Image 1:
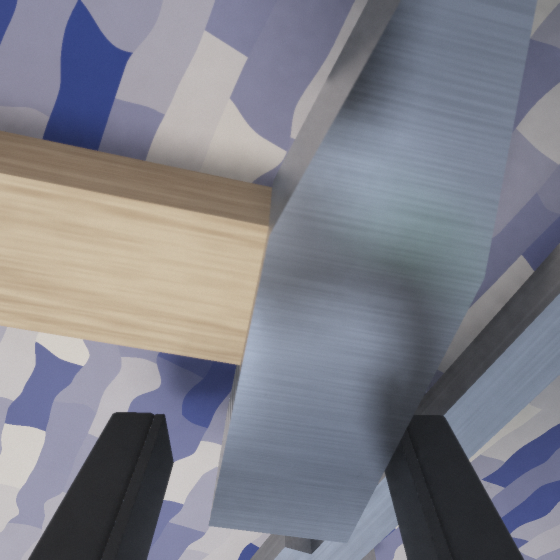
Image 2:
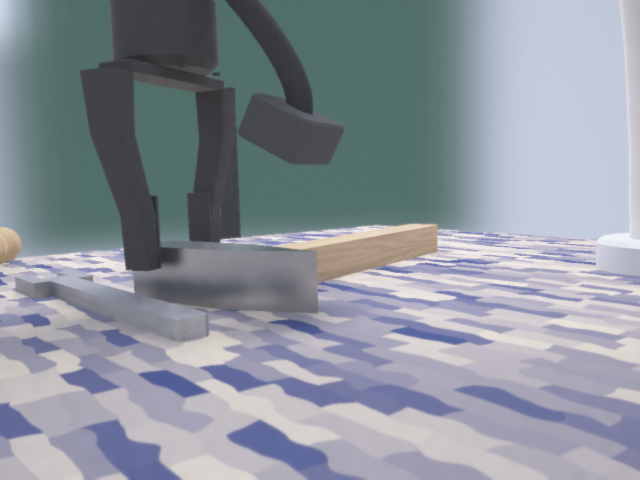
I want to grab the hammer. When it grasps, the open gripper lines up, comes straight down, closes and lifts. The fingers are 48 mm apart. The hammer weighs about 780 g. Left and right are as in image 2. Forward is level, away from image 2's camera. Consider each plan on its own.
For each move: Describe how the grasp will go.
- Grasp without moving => It swings in the fingers, since they grip too far from its center of mass.
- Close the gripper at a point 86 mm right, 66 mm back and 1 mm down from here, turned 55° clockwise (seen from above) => It slips out of the fingers as they lift.
